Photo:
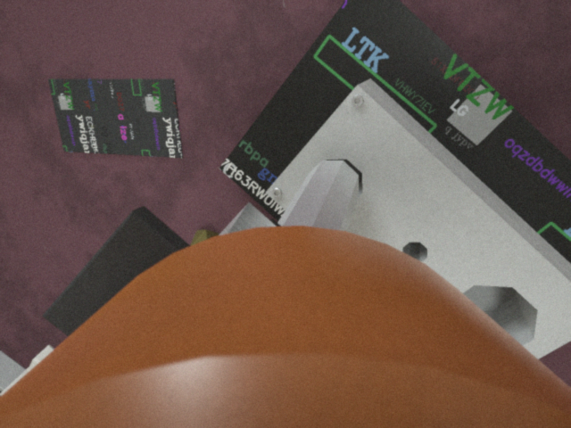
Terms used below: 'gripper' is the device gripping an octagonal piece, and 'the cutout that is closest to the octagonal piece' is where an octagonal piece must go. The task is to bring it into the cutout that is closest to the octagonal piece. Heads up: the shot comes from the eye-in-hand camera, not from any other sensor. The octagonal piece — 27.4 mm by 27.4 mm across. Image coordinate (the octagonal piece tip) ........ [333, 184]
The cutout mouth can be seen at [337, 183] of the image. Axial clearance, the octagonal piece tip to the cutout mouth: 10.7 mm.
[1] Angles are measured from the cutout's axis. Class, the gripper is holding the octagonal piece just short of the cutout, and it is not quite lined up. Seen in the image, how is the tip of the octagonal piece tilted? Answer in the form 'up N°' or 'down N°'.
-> up 6°

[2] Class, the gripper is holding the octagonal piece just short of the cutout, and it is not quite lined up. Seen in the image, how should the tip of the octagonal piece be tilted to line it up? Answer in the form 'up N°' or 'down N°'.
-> down 6°

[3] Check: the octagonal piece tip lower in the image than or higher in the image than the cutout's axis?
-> Higher

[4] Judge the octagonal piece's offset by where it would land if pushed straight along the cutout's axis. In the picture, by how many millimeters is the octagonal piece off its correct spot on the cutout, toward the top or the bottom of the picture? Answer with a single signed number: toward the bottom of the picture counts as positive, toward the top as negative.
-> -2.4 mm

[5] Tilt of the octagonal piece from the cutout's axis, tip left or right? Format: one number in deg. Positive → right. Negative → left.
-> -1

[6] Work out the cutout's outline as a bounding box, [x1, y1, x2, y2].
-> [313, 159, 362, 206]

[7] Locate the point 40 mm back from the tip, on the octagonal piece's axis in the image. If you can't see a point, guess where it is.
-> [318, 217]

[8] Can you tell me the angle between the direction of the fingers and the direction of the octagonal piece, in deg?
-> 23 deg

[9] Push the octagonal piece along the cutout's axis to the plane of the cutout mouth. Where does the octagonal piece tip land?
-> [336, 179]
